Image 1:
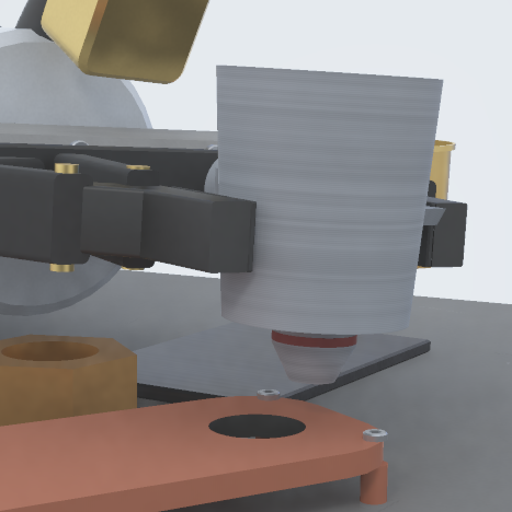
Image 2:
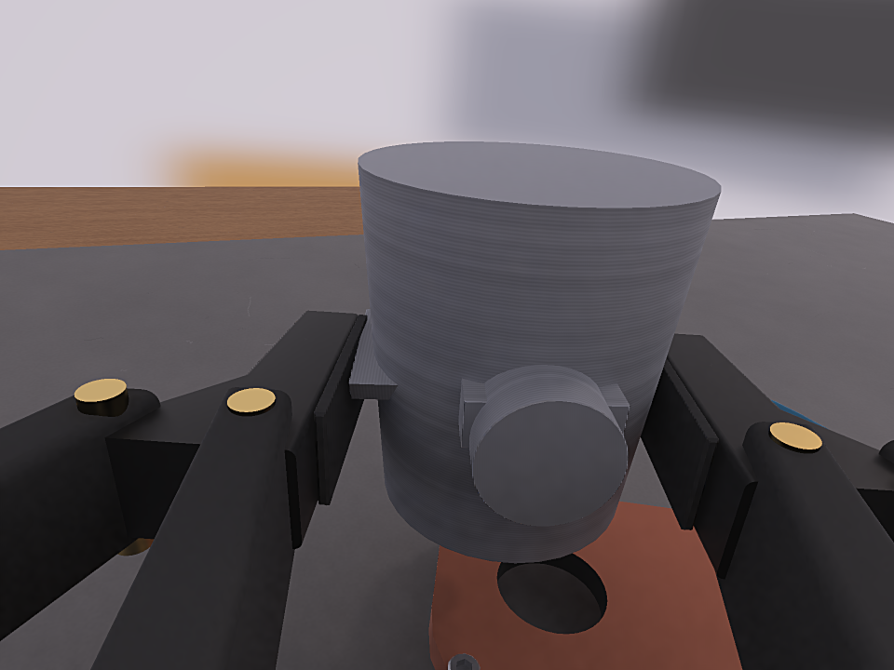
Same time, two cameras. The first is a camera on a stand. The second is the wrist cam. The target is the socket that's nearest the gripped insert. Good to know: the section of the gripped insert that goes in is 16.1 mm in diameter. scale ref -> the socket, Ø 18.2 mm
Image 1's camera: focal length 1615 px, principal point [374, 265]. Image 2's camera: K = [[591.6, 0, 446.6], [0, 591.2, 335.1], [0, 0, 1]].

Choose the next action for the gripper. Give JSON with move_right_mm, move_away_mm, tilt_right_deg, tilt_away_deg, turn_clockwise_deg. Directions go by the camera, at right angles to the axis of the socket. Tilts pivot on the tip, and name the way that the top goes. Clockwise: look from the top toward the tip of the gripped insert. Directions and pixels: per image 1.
{"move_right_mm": -10.1, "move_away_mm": -4.4, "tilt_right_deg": -2, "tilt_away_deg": -2, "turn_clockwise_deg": 0}
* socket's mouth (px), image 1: [257, 426]
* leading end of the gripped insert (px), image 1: [311, 379]
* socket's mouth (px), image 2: [551, 585]
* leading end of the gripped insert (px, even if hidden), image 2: [493, 531]
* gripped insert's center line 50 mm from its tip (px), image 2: [526, 232]
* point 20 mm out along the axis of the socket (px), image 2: [575, 489]
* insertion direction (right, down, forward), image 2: [-0.11, 0.90, 0.42]
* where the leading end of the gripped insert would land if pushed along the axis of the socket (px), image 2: [486, 567]
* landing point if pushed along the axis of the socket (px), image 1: [310, 421]
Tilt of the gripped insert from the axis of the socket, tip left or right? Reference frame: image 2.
right
